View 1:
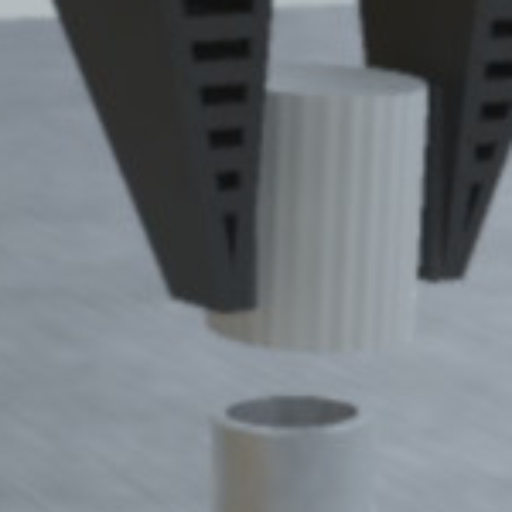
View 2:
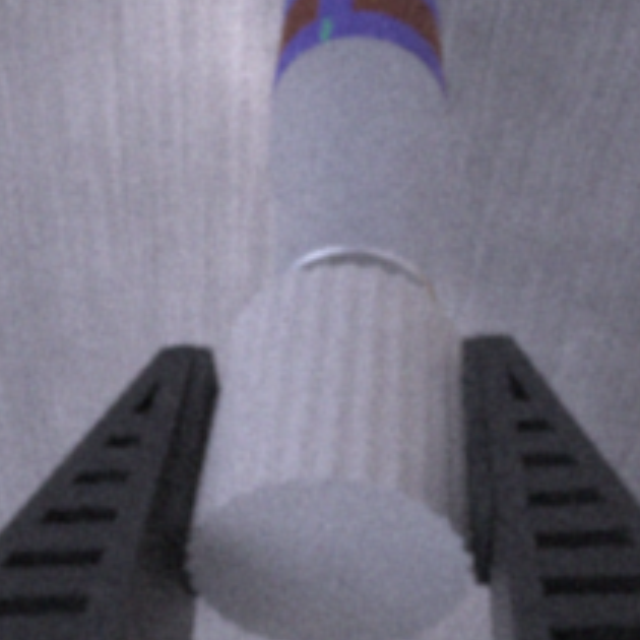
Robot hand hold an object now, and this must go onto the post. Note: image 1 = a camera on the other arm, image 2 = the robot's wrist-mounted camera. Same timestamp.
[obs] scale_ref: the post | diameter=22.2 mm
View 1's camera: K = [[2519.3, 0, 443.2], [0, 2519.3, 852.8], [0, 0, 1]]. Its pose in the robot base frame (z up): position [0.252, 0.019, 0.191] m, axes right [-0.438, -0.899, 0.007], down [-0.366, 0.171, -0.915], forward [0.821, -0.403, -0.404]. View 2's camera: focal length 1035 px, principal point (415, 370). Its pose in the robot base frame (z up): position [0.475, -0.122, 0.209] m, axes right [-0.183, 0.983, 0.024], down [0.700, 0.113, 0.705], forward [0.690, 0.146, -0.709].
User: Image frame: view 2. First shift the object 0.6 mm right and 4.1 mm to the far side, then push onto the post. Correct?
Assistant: No. Swing the object's tail end 3° to the far side, pivoting on its leading end. Then make that move, and guide it straight on.
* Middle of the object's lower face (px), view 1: (309, 327)
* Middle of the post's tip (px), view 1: (291, 411)
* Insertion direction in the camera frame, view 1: [-0.01, 0.91, 0.40]
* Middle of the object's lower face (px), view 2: (347, 356)
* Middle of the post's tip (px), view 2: (353, 315)
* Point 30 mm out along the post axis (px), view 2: (348, 495)
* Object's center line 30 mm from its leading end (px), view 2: (330, 556)
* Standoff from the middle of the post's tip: 12.2 mm
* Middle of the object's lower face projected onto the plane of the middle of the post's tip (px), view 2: (349, 291)
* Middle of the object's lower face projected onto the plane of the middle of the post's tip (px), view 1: (310, 417)
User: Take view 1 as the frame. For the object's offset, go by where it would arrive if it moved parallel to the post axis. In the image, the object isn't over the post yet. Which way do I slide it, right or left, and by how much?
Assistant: Left, 2.6 mm
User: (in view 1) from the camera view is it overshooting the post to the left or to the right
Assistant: to the right
